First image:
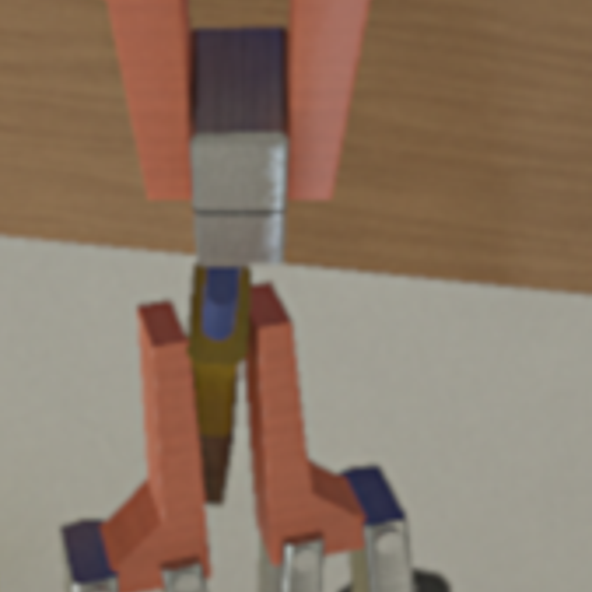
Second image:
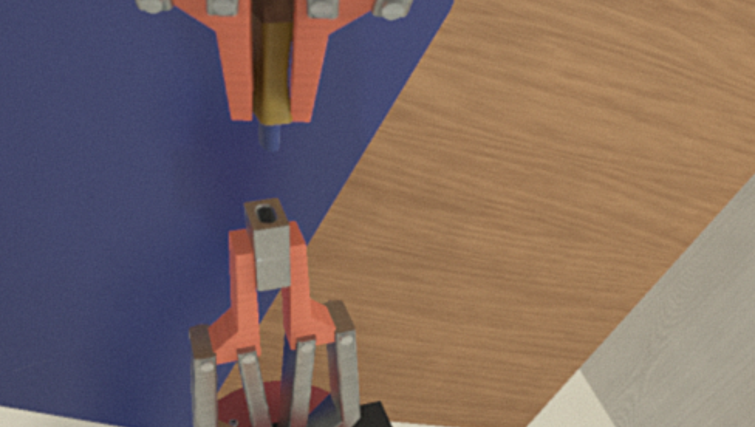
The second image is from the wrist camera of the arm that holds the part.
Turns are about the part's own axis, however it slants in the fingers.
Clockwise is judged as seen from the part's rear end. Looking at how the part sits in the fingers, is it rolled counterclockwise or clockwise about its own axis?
counterclockwise
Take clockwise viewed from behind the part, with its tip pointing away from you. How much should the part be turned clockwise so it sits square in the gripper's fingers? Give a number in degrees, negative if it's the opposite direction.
+17.1
